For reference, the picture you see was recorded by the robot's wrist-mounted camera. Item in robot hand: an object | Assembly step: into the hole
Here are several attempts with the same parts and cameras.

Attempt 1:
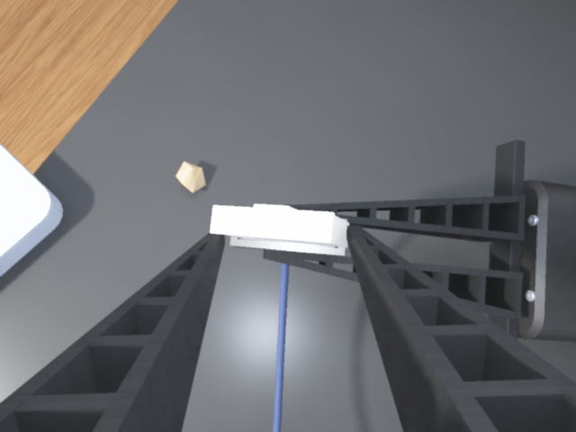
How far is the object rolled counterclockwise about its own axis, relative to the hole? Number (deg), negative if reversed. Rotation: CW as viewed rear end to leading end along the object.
-0.6
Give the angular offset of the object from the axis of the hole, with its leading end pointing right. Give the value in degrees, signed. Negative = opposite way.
21.2
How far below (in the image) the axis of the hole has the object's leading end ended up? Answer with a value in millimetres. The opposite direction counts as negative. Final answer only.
0
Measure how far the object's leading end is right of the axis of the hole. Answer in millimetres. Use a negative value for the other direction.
2
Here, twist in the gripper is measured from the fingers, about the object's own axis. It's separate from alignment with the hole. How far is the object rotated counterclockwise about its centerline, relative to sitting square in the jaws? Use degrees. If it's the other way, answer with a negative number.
-7.9
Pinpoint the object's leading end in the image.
(296, 231)
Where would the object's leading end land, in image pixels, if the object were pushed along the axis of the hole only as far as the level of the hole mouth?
(294, 233)

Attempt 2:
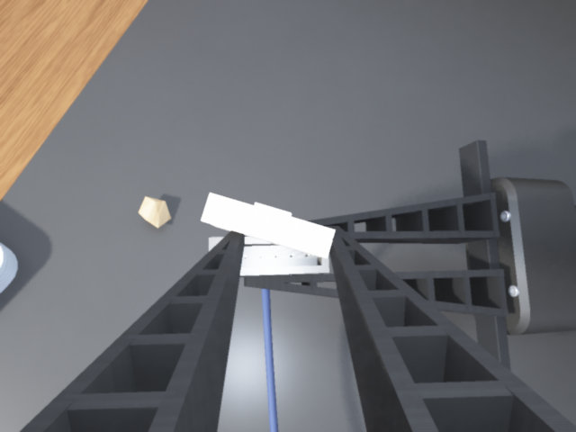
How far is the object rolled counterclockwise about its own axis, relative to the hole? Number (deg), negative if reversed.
-18.3
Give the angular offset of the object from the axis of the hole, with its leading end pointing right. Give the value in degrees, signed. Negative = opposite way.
5.3
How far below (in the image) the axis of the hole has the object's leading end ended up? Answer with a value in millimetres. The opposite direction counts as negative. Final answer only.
-9
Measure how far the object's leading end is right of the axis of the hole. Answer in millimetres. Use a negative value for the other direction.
0
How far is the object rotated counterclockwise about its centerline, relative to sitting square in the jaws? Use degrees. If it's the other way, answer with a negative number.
-18.3
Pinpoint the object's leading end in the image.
(270, 230)
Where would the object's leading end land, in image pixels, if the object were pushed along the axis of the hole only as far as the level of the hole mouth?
(270, 232)

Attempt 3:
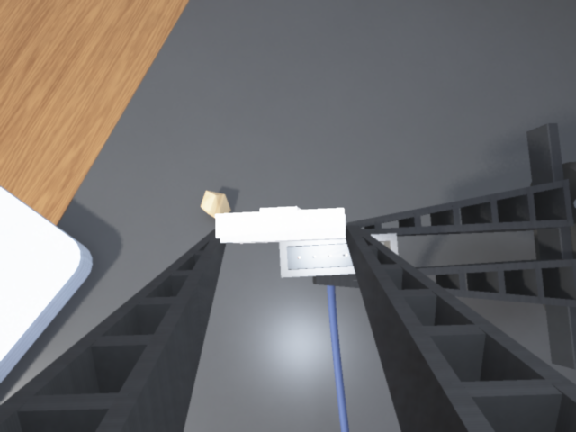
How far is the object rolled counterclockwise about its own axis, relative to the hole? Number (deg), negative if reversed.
-1.4
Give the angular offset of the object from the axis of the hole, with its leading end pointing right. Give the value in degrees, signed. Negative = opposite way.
10.2
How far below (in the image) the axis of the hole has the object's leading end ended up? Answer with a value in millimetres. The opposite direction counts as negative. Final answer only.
-9
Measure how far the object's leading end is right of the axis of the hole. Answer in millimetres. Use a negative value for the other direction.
-18
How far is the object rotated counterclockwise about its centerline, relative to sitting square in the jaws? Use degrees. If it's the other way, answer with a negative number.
0.1
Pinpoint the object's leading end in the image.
(292, 229)
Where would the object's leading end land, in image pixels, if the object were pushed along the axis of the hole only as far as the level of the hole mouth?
(292, 231)

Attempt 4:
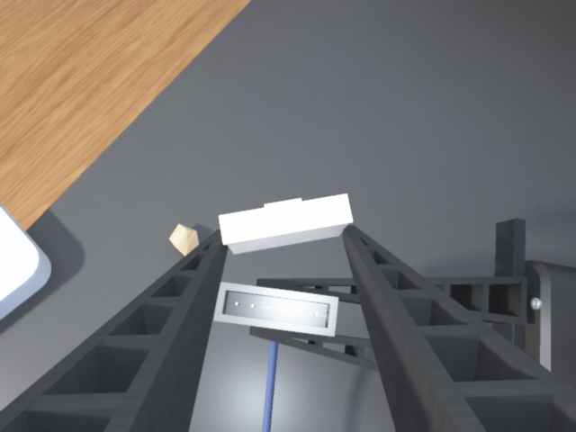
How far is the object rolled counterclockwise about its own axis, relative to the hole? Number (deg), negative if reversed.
17.6
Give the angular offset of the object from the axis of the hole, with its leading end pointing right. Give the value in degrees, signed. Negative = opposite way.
0.0
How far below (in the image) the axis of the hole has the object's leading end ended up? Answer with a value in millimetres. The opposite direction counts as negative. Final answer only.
-27
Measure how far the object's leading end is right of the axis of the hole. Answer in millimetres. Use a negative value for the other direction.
3
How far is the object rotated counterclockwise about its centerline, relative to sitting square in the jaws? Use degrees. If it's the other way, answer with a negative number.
8.5
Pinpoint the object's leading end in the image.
(284, 233)
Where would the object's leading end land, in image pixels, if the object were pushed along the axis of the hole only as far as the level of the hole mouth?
(284, 237)
